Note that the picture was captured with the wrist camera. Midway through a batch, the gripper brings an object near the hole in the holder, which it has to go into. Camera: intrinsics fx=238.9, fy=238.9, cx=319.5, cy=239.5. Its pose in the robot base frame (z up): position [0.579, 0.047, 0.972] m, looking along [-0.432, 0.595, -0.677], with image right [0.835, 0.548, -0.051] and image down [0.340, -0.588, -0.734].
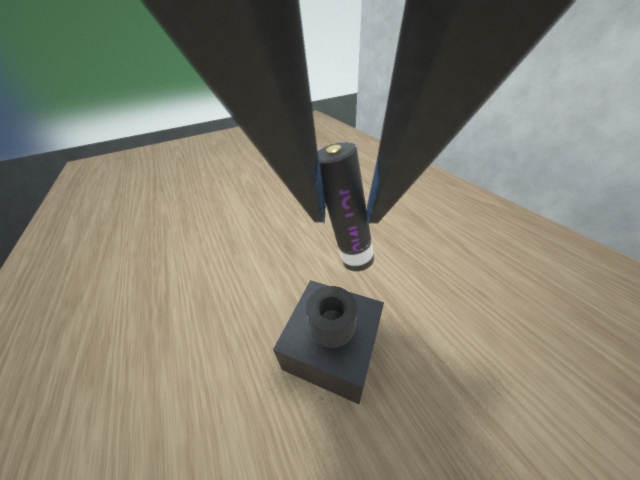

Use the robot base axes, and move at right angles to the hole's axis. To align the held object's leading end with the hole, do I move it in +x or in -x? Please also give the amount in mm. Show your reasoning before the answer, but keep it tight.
Move right ≈ -16.2 mm, along [0.88, 0.47, 0.00]
Move away from the camera ≈ -3.0 mm, along [-0.47, 0.88, 0.00]
x: -16.2 × 0.88 + -3.0 × -0.47 = -12.8 mm
=> -x, 12.8 mm
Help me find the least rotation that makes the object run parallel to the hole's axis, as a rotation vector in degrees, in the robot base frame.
[-5, 11, 0]
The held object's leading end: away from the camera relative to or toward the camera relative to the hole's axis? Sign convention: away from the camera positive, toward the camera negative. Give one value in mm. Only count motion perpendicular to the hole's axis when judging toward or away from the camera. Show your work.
Bottom at [358, 259], hole at [331, 306]
Gap along the axis ≈ 46.4 mm
Pushed straight in, it lands at [354, 304]
Its miss has a component of 3.7 px away from the camera
Scale that way ≈ 1.24 px/mm
Offset = 3.7 / 1.24 = 3.0 mm
=> 3.0
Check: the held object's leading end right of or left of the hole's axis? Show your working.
Bottom at [358, 259], hole at [331, 306]
Gap along the axis ≈ 46.4 mm
Pushed straight in, it lands at [354, 304]
Its miss has a component of 23.0 px right
Scale that way ≈ 1.42 px/mm
Offset = 23.0 / 1.42 = 16.2 mm
=> Right
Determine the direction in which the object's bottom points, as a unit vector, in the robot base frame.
[0.18, 0.09, -0.98]
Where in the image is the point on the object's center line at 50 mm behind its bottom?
[341, 183]
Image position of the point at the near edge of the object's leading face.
[358, 271]
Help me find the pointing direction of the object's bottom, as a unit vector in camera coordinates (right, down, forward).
[0.25, 0.73, 0.64]
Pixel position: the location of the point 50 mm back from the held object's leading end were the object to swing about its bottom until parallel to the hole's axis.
[364, 182]
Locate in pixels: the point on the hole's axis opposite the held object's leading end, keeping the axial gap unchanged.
[329, 262]
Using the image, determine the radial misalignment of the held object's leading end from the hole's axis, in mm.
16.5 mm
